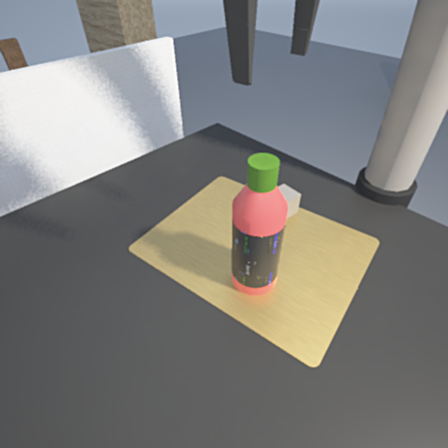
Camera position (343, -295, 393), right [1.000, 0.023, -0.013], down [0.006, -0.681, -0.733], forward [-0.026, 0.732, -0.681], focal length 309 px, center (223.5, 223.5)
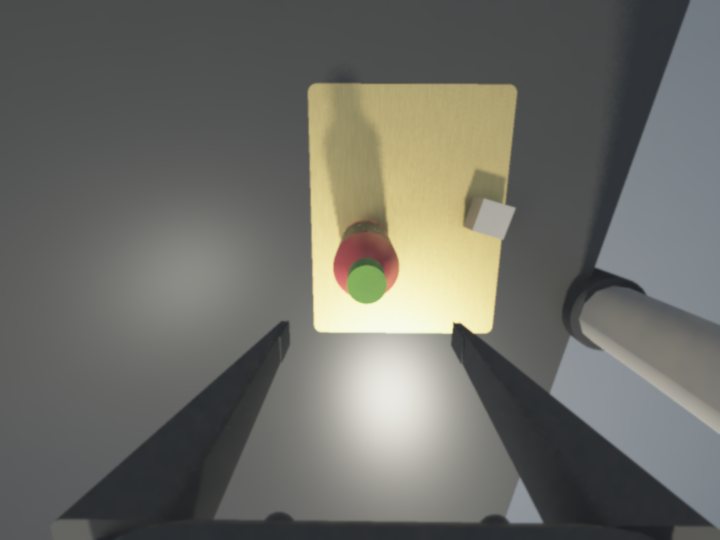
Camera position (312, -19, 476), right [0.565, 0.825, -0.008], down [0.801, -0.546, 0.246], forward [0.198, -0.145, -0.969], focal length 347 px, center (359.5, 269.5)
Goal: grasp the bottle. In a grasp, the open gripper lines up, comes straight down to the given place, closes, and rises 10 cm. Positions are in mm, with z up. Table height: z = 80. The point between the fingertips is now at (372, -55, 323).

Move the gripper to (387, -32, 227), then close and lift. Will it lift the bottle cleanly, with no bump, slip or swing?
No
